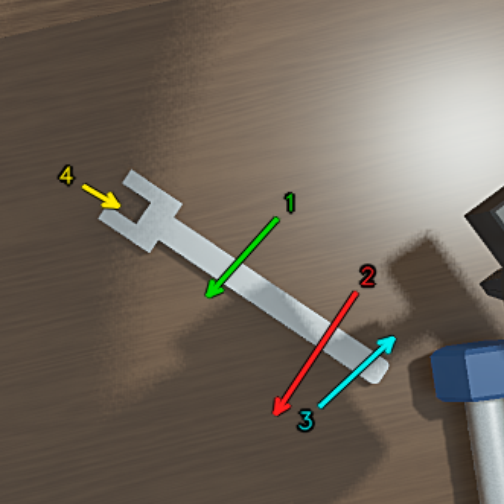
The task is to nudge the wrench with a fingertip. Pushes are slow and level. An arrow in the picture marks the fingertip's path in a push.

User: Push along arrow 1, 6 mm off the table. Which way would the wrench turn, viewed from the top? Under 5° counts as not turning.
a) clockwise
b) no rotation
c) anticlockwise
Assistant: c
